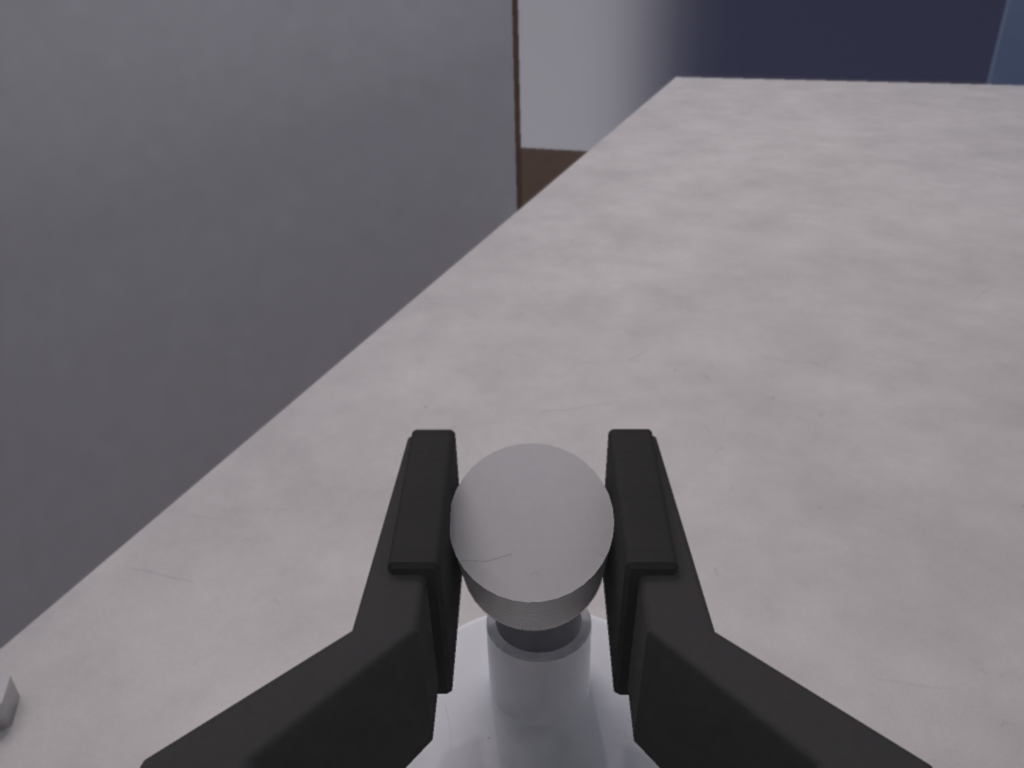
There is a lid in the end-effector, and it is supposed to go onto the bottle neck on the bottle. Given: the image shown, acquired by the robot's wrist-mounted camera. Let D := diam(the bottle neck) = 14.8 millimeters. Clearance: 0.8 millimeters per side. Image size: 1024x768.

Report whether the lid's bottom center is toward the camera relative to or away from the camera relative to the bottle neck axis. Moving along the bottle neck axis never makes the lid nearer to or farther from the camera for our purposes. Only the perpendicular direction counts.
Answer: Away
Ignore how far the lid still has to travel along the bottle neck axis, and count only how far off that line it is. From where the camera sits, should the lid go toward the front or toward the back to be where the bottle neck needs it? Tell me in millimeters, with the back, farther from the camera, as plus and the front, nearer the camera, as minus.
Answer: -2.0 mm
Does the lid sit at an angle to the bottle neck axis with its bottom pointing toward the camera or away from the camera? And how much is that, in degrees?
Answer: 33 degrees away
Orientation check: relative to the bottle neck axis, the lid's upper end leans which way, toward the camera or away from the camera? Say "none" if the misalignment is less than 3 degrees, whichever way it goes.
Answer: Toward
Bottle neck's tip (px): (538, 619)
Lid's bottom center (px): (533, 557)
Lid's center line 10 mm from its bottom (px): (531, 535)
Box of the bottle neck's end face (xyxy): [486, 582, 591, 660]
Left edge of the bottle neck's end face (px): (486, 619)
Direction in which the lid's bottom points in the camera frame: [0.04, 0.47, 0.88]
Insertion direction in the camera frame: [0.03, 0.88, 0.48]
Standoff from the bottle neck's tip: 9.5 mm
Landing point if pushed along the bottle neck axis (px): (533, 609)
